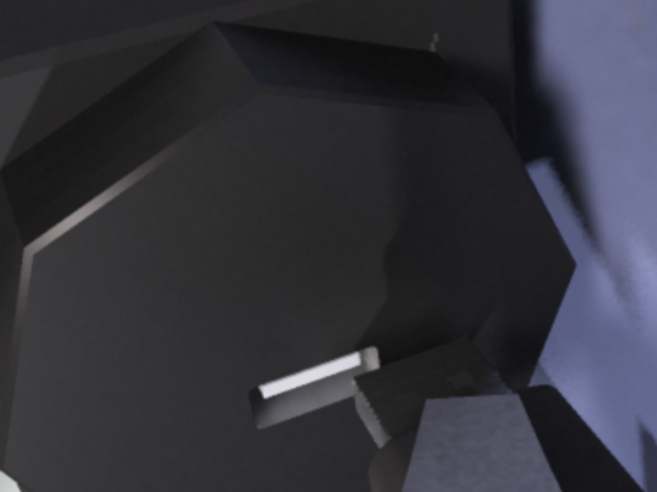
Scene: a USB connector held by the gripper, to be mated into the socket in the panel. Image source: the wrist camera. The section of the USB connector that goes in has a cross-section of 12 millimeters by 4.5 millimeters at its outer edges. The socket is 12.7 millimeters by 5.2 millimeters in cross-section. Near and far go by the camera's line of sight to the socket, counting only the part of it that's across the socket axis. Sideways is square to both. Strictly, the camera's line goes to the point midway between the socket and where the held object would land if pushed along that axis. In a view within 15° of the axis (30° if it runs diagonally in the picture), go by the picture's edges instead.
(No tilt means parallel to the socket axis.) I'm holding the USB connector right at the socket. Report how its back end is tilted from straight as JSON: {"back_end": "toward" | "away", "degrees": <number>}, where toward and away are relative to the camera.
{"back_end": "toward", "degrees": 2}
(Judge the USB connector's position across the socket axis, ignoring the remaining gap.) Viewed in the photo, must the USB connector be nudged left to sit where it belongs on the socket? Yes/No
Yes
